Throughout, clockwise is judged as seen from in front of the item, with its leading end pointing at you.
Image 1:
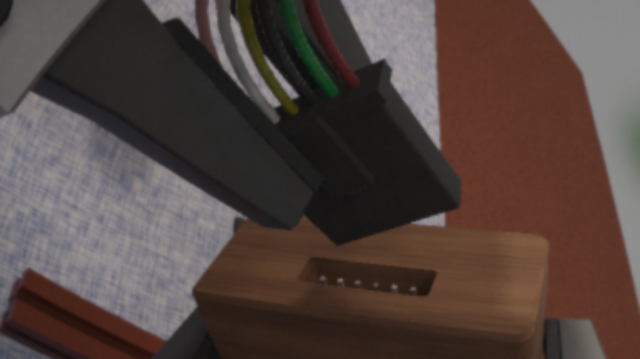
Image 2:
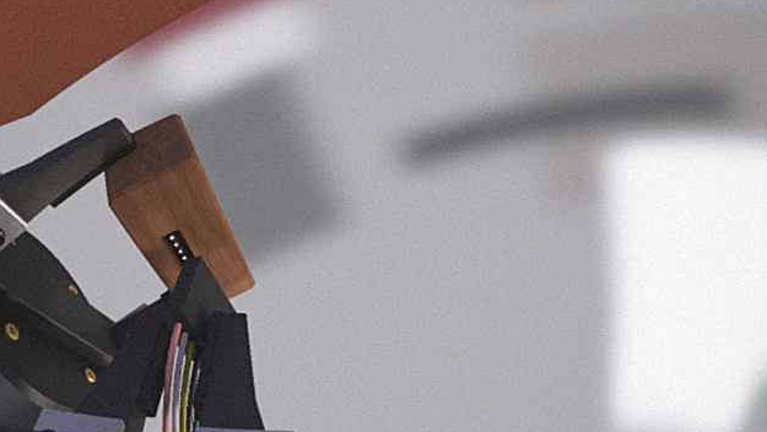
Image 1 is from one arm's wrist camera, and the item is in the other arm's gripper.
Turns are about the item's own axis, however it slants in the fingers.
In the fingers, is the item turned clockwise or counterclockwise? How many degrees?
23° clockwise
